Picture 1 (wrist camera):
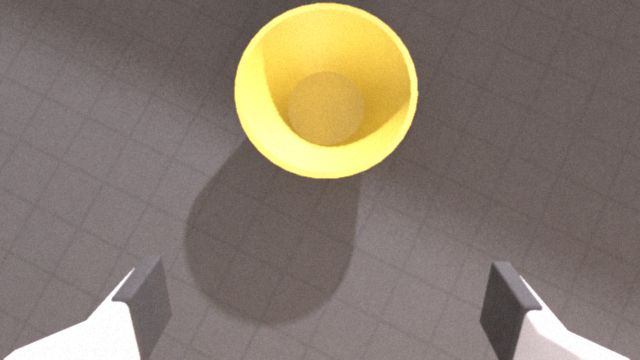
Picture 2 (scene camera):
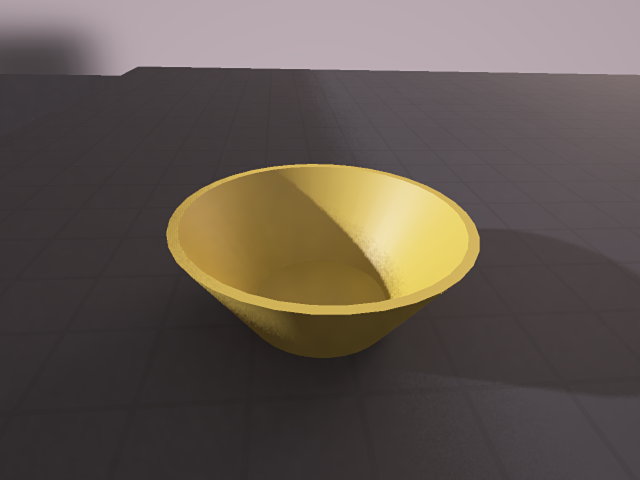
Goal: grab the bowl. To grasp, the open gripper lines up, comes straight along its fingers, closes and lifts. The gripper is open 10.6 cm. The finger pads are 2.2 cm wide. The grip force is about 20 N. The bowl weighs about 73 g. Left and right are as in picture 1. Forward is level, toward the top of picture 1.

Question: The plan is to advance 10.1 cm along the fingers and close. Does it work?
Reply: No.
